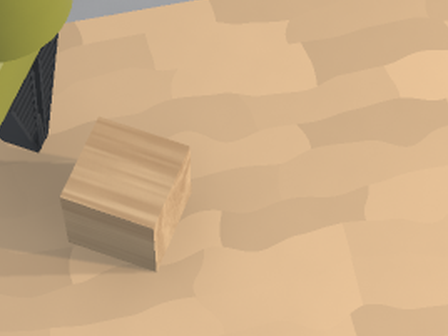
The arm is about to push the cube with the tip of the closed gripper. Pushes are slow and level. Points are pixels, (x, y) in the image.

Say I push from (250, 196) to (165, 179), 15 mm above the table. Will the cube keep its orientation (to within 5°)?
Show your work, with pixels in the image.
In the image, it goes mostly left.
The center of mass is at (127, 195). Projected to the push's height, it's at (128, 201).
The push's line passes above the center of mass.
Pushing left, above the center of mass, turns it counterclockwise.
Answer: No.
